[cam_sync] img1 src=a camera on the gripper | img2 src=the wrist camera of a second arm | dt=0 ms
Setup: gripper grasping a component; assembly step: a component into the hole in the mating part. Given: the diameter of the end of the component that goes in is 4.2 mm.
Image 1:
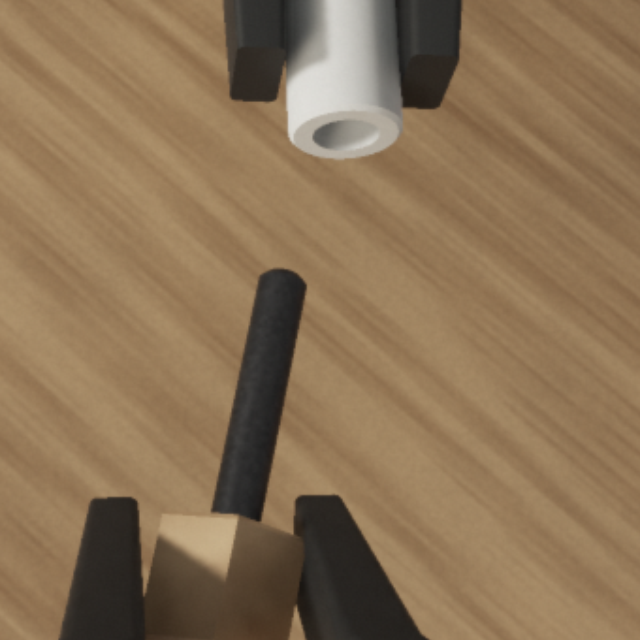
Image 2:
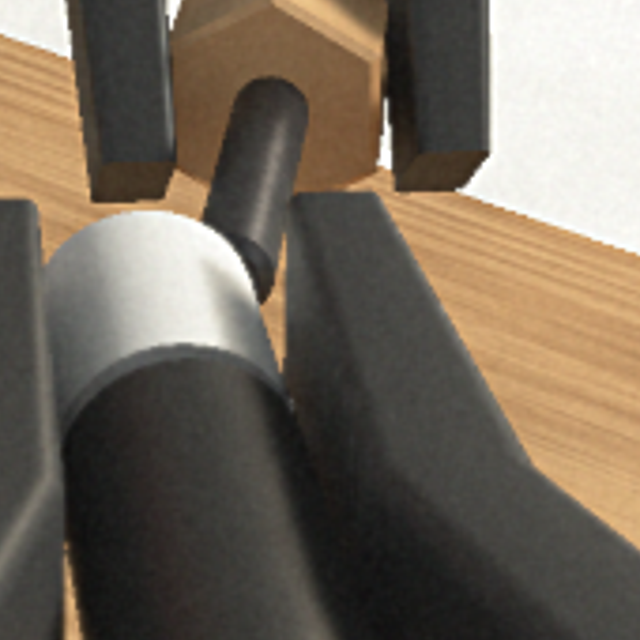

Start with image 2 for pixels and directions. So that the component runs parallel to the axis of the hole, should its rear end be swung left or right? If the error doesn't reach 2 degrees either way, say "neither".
Left
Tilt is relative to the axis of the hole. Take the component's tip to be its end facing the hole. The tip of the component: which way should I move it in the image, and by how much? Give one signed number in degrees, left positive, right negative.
-12.5°
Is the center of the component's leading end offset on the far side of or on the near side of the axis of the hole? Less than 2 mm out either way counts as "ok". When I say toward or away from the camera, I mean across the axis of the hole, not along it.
Far side
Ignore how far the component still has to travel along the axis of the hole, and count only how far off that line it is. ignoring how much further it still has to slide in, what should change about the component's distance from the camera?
make it closer
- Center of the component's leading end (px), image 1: (284, 275)
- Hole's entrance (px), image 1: (345, 135)
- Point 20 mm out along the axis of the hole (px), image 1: (357, 356)
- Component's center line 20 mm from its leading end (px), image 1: (240, 496)
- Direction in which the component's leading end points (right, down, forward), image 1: [0.19, -0.94, 0.27]
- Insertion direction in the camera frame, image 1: [-0.03, -0.97, 0.25]
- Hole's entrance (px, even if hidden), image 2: (141, 312)
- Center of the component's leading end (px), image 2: (229, 280)
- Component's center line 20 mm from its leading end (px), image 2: (265, 132)
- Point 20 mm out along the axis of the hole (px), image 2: (100, 151)
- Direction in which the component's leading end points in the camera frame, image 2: [-0.09, 0.34, -0.93]
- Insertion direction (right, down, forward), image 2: [0.14, 0.34, -0.93]
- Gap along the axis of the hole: 11 mm
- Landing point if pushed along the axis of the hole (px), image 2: (262, 380)
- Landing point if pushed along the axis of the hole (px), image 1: (279, 153)
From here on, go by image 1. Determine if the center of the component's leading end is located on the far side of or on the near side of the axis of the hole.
Far side
